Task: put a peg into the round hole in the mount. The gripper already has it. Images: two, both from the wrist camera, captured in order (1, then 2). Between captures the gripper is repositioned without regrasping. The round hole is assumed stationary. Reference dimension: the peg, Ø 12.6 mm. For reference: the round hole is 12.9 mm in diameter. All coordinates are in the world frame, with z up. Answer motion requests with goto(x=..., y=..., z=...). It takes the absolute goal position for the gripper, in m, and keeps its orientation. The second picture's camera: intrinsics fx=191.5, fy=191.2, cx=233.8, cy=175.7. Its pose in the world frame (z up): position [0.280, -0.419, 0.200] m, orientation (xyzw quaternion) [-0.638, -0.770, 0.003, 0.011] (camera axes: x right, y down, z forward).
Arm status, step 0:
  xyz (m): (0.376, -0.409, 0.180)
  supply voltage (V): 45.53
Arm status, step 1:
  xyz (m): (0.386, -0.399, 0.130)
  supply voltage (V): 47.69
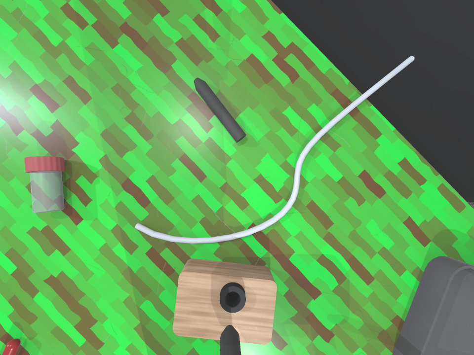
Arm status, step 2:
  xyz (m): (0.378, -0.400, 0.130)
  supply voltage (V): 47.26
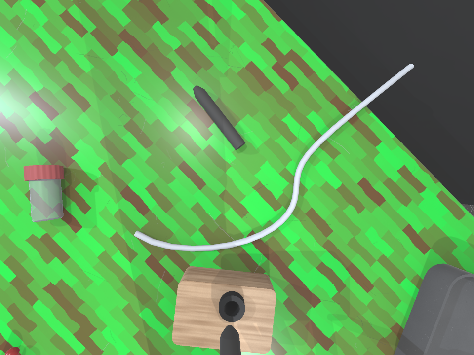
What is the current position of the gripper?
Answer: (0.378, -0.400, 0.130)
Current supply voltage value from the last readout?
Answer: 47.26 V
